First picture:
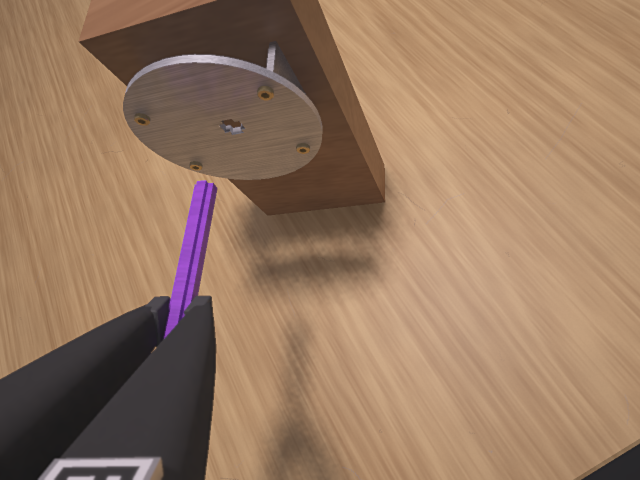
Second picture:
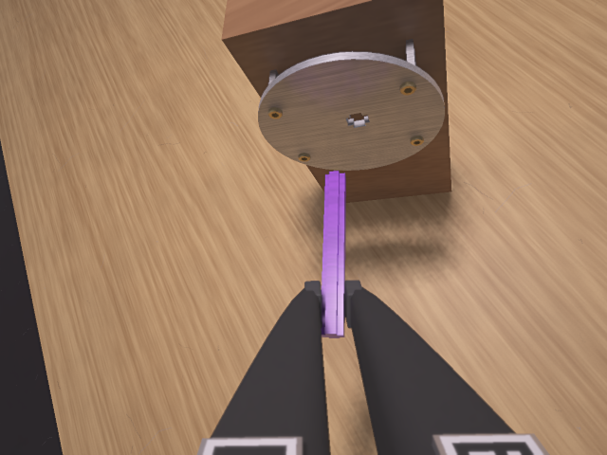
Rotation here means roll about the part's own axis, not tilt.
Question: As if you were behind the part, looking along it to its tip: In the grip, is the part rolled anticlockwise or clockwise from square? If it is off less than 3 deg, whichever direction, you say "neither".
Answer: anticlockwise
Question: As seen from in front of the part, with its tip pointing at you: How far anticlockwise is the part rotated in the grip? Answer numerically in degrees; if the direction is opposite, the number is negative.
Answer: -13
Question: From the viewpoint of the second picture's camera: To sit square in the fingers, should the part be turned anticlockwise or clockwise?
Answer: clockwise
